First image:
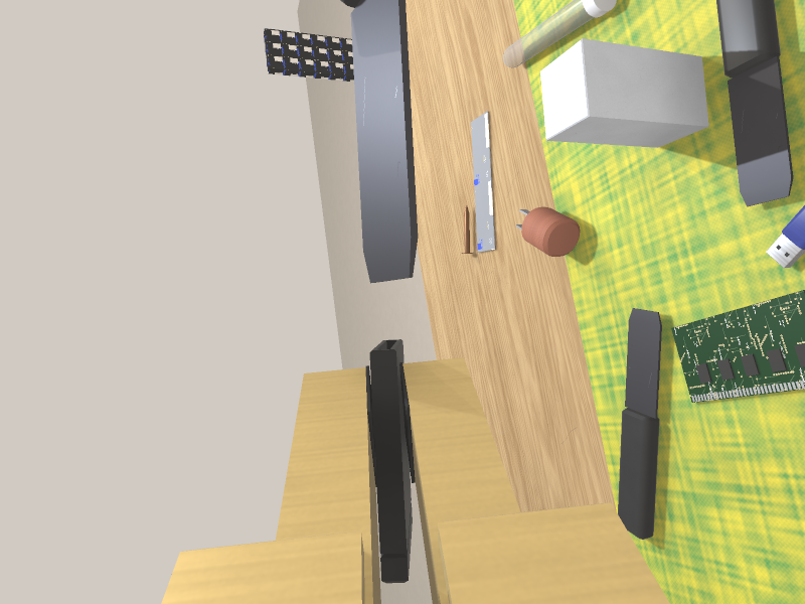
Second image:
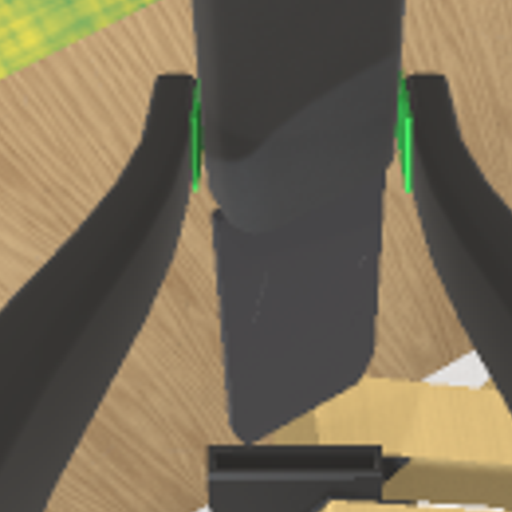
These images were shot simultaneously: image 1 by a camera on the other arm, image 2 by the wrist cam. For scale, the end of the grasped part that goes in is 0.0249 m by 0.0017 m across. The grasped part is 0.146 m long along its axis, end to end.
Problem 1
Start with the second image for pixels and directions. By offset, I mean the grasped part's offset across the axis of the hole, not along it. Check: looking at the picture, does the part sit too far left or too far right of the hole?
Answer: Too far right
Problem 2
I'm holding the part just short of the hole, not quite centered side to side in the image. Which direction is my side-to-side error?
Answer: Rightward.
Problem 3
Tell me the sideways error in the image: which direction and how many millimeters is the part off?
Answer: Right, 1.4 mm
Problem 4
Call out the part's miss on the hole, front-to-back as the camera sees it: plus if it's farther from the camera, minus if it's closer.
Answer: +1.3 mm
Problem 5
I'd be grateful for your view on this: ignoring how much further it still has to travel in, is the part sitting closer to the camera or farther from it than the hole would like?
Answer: farther
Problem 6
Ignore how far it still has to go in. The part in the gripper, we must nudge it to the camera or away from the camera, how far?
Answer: To the camera, 1.3 mm.
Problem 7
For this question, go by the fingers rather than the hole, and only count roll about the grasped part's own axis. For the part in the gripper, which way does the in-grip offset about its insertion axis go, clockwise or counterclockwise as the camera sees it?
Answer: counterclockwise
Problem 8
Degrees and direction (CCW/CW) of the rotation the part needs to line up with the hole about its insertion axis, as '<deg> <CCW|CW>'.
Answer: 30 CW
